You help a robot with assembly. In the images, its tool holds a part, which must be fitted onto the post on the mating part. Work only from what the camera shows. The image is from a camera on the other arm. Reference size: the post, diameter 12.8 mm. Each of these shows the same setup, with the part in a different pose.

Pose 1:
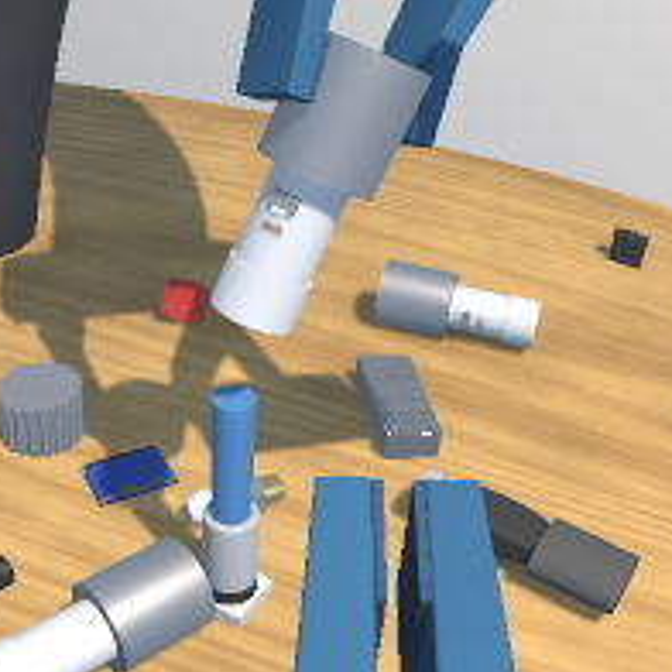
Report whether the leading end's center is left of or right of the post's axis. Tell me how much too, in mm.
right, 3.8 mm
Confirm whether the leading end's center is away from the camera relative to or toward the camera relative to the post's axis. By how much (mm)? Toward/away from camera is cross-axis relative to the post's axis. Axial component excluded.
toward, 6.0 mm
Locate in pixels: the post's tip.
(233, 398)
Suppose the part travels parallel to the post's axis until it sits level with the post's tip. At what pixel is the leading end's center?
(246, 410)
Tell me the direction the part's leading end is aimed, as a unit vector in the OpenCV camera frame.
[-0.40, 0.78, 0.47]

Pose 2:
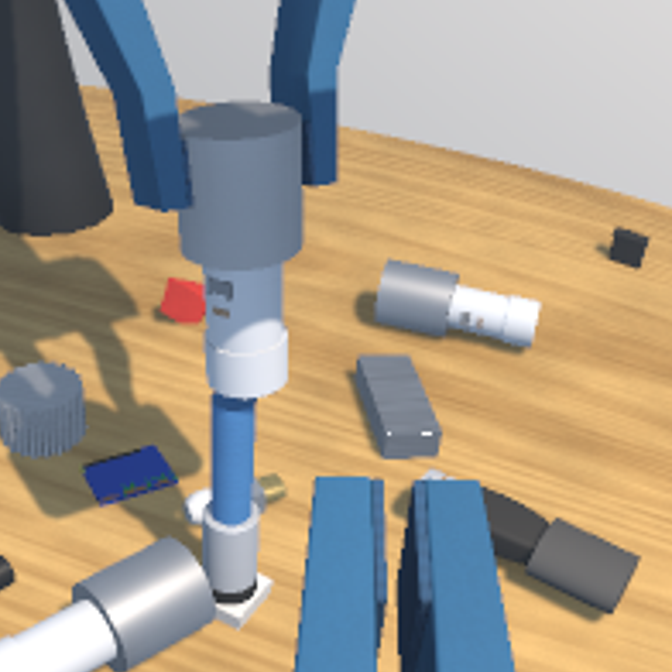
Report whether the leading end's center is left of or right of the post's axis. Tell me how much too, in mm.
right, 3.7 mm
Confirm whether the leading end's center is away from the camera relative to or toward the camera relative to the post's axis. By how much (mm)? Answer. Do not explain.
away, 0.8 mm
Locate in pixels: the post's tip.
(233, 398)
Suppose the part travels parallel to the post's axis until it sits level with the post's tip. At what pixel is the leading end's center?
(246, 396)
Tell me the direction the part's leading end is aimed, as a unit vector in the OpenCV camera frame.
[0.01, 0.74, 0.68]
